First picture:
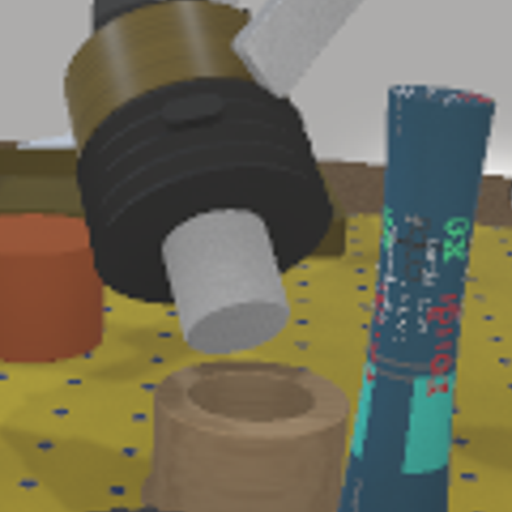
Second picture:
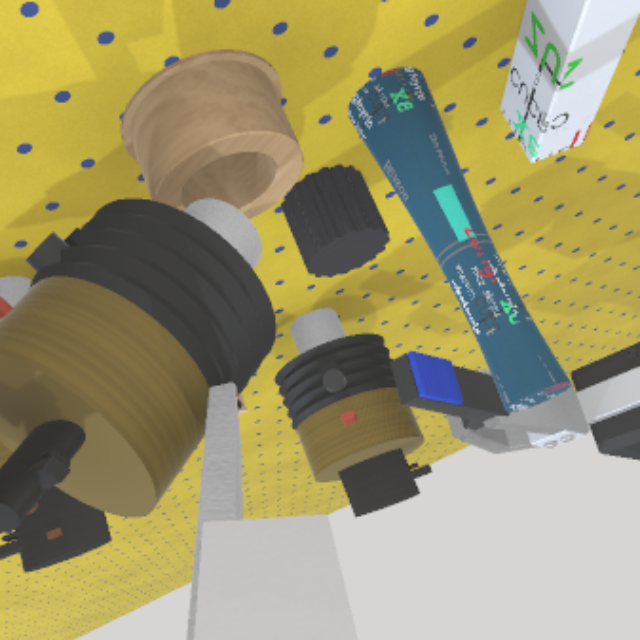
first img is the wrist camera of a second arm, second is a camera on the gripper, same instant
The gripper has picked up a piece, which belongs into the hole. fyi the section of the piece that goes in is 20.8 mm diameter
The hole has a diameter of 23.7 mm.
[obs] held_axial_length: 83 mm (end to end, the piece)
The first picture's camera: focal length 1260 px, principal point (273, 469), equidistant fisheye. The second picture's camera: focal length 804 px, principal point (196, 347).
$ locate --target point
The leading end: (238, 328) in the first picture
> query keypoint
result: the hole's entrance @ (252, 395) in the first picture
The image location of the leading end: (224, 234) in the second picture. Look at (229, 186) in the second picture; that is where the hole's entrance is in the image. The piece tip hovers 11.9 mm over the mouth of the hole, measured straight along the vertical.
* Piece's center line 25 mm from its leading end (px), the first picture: (208, 220)
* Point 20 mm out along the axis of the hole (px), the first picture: (259, 295)
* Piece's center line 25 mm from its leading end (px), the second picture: (166, 304)
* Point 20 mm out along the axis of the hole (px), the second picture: (256, 256)
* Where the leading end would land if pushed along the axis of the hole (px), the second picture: (208, 192)
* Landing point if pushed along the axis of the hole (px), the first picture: (234, 386)
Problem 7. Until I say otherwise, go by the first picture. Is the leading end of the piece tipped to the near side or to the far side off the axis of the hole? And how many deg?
48° to the near side
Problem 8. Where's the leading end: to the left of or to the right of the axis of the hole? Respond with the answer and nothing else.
Left
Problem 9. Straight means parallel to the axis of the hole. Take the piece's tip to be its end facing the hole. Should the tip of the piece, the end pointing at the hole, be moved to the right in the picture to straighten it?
No
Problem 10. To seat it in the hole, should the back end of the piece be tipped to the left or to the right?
right
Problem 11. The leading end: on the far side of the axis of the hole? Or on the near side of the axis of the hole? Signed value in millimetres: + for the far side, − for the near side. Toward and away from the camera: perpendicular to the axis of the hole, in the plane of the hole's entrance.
3.9
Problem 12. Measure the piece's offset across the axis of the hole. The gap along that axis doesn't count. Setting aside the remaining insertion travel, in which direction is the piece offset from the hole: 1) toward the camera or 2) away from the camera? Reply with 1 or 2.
2
